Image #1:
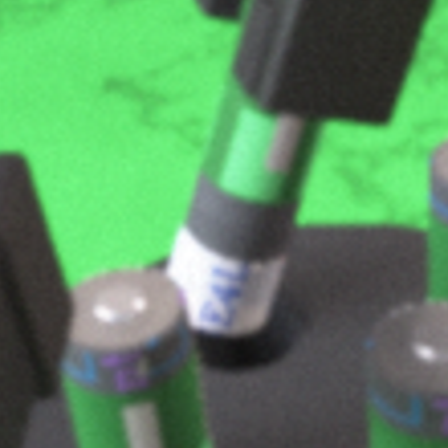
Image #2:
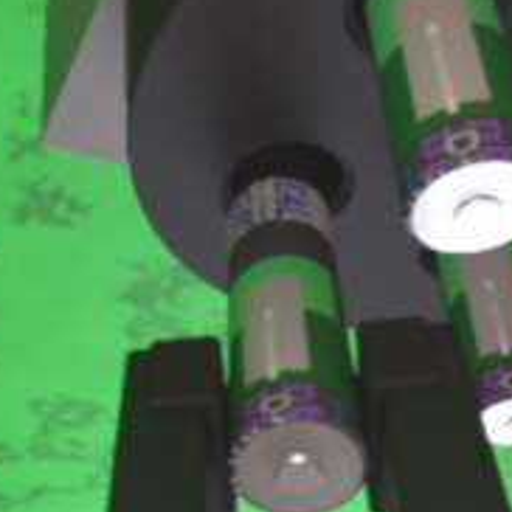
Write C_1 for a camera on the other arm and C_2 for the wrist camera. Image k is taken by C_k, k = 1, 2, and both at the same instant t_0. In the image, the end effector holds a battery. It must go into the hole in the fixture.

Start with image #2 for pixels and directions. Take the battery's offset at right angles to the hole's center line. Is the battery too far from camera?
Yes
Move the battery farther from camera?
No
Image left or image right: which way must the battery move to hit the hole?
Image right
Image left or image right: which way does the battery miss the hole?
Image left
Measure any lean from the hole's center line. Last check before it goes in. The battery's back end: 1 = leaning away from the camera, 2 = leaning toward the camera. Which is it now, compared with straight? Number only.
2
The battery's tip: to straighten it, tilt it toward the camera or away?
Toward, by 21°.
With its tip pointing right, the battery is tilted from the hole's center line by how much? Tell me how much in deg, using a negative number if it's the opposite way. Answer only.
1
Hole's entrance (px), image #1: [241, 324]
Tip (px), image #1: [215, 303]
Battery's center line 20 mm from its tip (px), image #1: [244, 207]
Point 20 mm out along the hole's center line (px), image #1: [230, 233]
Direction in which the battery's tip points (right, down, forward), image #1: [-0.29, 0.85, 0.45]
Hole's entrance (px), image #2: [287, 190]
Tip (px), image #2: [278, 223]
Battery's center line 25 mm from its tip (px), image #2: [284, 300]
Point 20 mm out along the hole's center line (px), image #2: [298, 280]
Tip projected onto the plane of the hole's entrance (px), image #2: [276, 205]
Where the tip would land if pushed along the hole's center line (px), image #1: [217, 322]
